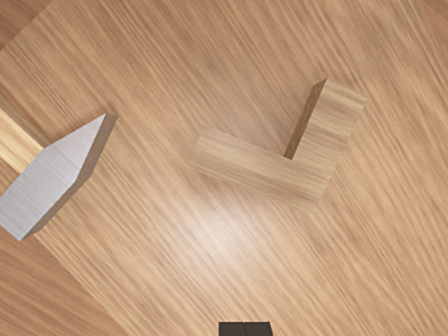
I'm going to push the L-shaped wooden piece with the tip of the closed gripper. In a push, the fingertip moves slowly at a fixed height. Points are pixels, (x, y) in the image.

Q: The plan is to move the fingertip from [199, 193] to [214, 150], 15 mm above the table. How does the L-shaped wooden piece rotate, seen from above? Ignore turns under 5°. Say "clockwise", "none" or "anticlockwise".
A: clockwise

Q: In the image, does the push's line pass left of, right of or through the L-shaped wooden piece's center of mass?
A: Left of it

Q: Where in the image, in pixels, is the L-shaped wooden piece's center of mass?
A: [280, 154]

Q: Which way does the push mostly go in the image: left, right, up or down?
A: up
